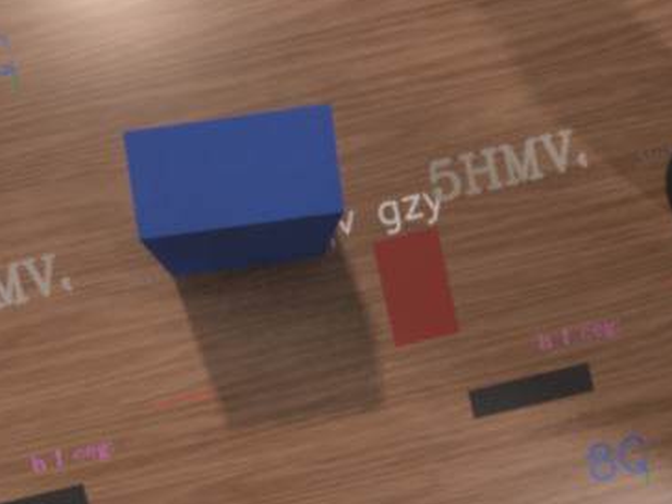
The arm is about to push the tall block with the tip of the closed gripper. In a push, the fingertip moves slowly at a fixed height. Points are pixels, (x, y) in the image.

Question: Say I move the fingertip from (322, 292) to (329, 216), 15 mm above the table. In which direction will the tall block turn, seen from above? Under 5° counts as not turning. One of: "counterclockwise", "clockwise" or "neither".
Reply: counterclockwise
